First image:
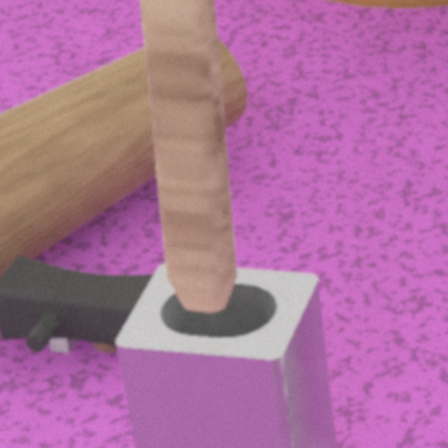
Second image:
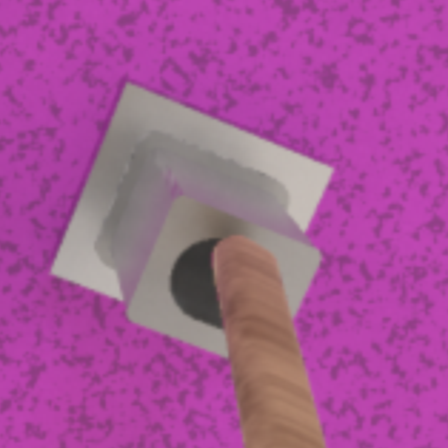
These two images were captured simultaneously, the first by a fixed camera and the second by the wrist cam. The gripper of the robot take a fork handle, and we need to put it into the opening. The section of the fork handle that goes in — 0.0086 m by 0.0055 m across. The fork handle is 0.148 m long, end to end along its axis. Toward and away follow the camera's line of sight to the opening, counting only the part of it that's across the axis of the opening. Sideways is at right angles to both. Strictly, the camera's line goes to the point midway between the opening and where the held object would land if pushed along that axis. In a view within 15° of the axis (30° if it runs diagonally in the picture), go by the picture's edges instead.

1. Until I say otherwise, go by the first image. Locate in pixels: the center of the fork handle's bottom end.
(204,305)
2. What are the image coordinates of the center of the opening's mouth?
(218,309)
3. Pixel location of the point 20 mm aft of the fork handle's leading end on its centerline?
(190,149)
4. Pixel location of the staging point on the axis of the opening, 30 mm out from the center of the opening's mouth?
(187,98)
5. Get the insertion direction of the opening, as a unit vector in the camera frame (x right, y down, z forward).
[0.03, 0.84, 0.54]
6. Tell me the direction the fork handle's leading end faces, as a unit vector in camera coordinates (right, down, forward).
[0.01, 0.92, 0.40]
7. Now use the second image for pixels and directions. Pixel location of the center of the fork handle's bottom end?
(242,250)
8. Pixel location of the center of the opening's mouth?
(223,285)
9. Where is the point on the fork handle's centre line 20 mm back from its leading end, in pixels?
(257,317)
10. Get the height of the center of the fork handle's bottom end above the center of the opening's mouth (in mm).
5.0 mm
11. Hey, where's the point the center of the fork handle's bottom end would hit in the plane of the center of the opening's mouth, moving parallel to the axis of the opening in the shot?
(236,241)
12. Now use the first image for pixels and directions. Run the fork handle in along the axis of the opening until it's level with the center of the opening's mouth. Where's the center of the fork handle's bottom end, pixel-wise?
(209,339)
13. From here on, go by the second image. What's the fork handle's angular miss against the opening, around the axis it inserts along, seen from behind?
5 degrees clockwise
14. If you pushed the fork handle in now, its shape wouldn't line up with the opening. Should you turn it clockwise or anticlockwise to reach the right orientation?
Turn it anticlockwise.
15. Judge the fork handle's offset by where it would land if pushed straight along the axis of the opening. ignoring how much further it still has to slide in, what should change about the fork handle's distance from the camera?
make it farther
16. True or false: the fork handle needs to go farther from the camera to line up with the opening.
True
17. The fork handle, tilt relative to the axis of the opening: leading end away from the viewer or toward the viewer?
toward
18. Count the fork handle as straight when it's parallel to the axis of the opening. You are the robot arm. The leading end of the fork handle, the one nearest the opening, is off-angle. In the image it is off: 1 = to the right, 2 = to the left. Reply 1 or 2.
1
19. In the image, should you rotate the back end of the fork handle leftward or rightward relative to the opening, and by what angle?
Rightward, 7°
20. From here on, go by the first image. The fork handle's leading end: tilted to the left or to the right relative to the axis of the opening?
left
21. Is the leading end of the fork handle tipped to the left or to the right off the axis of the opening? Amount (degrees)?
left, 3 degrees
